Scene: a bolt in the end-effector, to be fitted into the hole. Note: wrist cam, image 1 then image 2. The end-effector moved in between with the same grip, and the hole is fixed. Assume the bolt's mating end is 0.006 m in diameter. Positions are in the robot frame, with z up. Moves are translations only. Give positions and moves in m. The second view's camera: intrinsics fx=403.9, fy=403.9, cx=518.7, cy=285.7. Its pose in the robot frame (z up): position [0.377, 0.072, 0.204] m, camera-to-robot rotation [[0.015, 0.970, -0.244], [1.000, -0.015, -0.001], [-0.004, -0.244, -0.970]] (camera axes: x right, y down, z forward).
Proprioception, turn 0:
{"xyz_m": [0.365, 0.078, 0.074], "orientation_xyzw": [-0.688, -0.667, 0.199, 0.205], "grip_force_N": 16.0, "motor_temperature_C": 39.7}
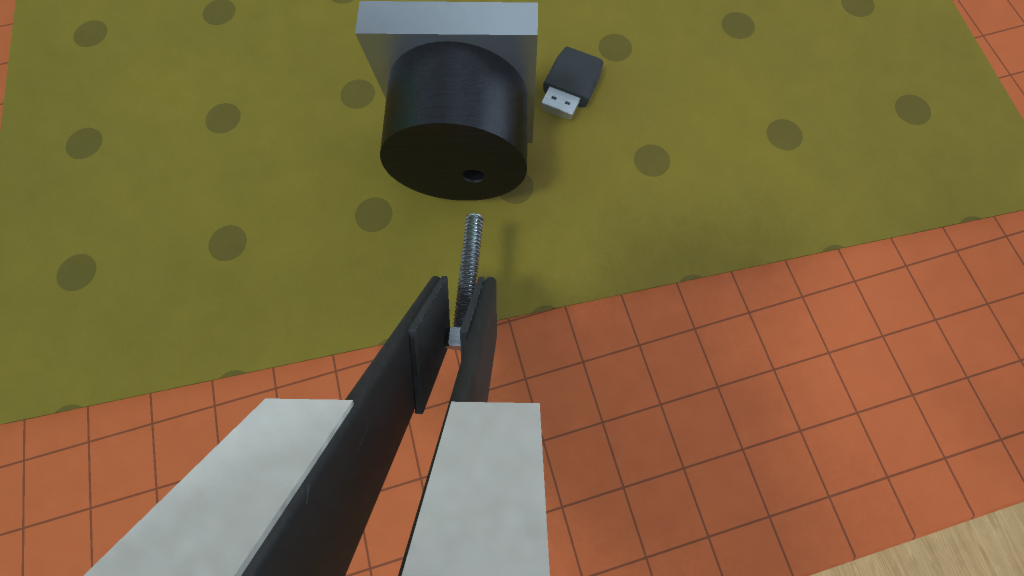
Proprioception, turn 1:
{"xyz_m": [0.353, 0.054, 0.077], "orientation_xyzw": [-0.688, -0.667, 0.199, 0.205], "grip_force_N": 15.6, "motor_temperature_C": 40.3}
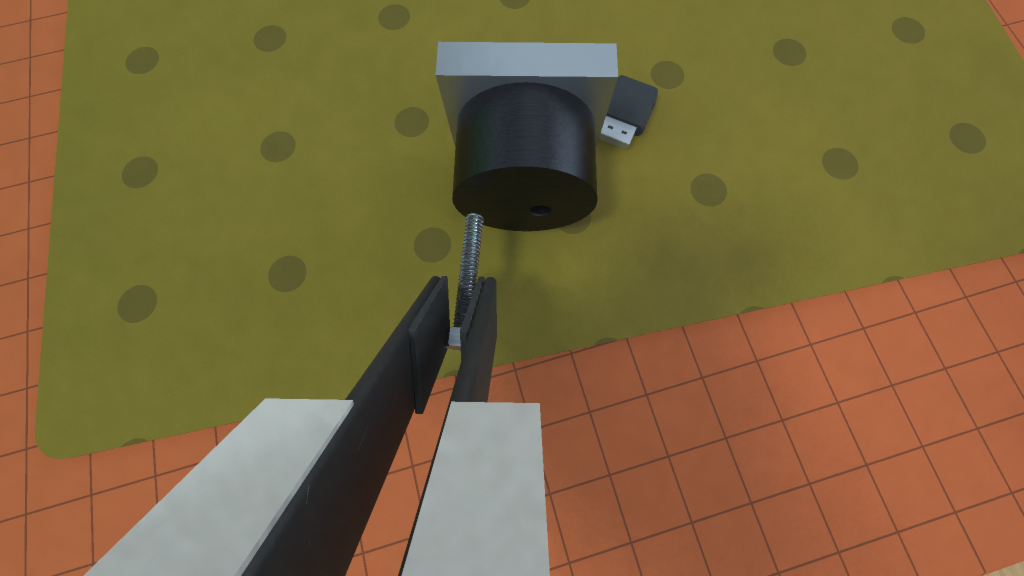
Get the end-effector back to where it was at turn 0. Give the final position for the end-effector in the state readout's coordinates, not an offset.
[0.365, 0.078, 0.074]
